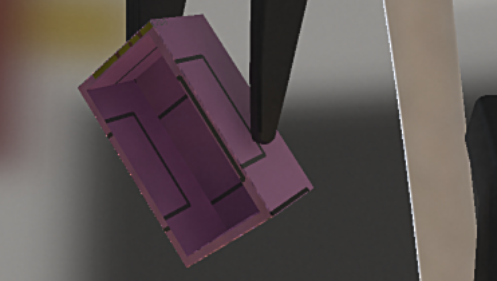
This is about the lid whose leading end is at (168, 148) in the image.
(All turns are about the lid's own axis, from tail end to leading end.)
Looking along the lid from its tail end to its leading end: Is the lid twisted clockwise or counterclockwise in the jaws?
clockwise

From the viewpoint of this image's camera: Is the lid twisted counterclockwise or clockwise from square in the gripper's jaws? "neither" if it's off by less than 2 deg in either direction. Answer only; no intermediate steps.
counterclockwise
